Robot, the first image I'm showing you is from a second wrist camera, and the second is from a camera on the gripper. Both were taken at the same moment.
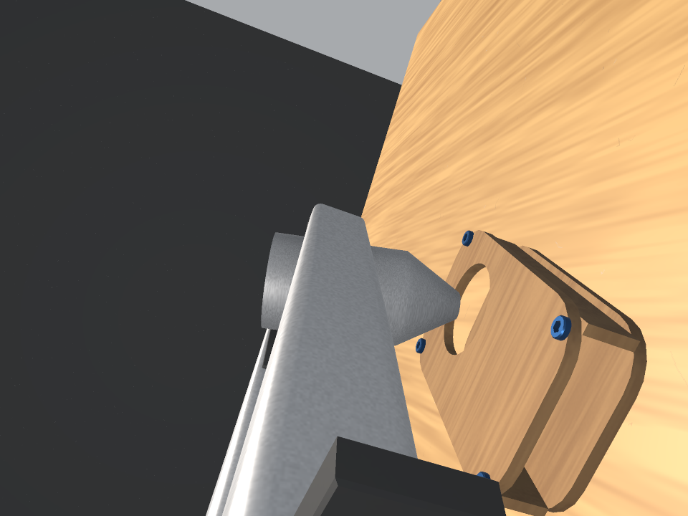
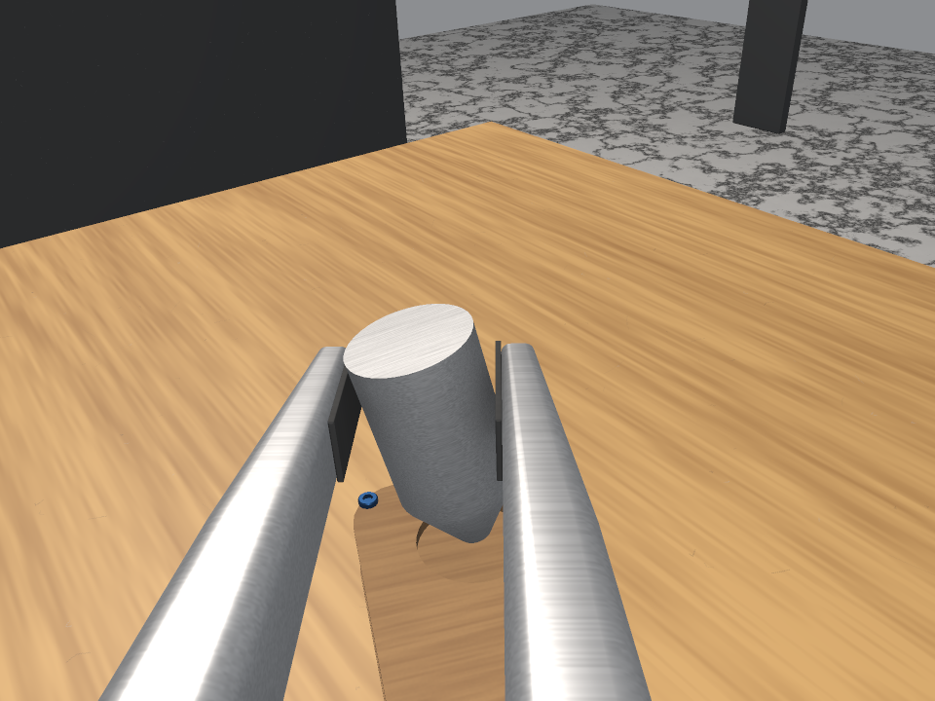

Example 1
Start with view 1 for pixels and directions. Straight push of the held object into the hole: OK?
No. Swing the held object's tail end 10 degrees toward the top of the picture and 7 degrees toward the viewer, pivoting on its leading end. Shift the held object 0.9 mm away from the viewer. Then guide it straight in.

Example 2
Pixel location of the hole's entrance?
(465, 308)

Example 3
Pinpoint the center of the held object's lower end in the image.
(456, 305)

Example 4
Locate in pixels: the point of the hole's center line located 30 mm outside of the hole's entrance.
(381, 280)

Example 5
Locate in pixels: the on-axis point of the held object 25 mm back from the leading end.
(381, 295)

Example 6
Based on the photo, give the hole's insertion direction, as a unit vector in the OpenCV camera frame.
[0.94, 0.31, 0.16]

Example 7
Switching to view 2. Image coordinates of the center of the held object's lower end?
(475, 530)

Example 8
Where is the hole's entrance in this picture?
(474, 538)

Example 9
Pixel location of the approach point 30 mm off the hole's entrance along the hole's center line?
(469, 451)

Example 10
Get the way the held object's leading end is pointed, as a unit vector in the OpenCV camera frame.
[0.26, 0.83, 0.50]

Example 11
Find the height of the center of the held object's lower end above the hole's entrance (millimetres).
3.5

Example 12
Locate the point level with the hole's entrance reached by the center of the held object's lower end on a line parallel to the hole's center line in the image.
(475, 540)

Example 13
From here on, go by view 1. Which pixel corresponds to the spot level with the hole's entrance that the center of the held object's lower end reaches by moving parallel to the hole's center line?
(466, 309)

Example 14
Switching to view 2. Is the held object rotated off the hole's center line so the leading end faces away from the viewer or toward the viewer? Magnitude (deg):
1 degree toward
